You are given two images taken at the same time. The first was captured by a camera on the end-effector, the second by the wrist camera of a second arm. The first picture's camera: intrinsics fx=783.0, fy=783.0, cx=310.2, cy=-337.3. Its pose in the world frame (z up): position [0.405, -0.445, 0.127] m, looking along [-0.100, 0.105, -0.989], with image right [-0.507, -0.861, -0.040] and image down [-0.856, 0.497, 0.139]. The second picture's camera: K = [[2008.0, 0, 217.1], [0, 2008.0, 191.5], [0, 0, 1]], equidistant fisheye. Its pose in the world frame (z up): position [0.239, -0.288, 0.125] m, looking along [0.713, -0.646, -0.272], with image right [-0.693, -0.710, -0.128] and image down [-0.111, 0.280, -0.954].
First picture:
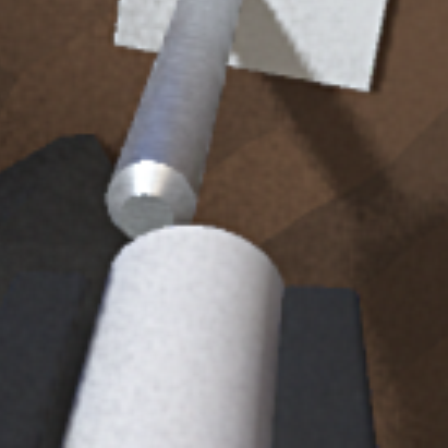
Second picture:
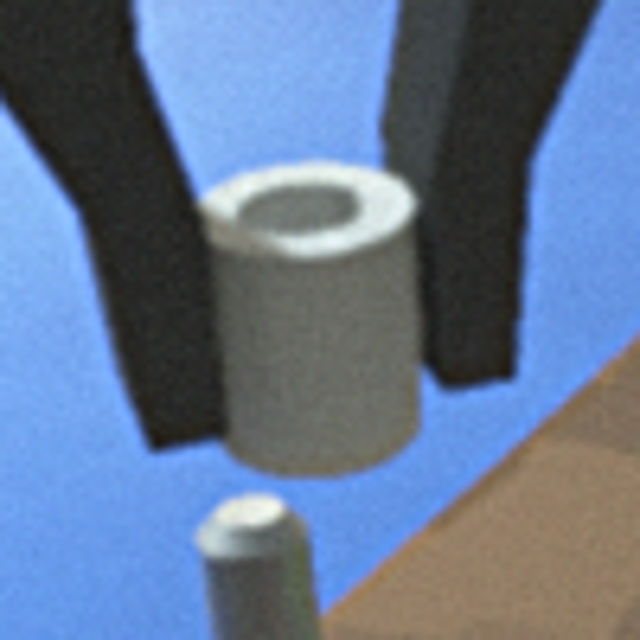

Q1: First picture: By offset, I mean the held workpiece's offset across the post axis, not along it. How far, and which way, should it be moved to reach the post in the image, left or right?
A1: 6.8 mm left
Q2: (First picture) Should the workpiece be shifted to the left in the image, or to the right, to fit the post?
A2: It should be shifted to the left.
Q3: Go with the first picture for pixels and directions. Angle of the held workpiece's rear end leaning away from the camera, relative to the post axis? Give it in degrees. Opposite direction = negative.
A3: 8
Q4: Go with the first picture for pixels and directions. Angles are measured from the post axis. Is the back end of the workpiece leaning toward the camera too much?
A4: No
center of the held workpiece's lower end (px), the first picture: [196, 290]
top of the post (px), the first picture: [146, 217]
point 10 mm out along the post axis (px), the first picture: [120, 307]
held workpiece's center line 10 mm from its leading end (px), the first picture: [176, 412]
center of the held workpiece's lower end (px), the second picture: [319, 427]
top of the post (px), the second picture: [249, 510]
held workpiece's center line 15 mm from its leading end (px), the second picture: [306, 267]
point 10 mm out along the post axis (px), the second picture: [234, 402]
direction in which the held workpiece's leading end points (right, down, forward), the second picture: [0.09, 0.91, 0.40]
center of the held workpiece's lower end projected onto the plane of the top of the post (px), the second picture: [328, 500]
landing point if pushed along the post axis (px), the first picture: [208, 231]
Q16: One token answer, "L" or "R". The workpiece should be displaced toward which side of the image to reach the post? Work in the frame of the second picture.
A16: L
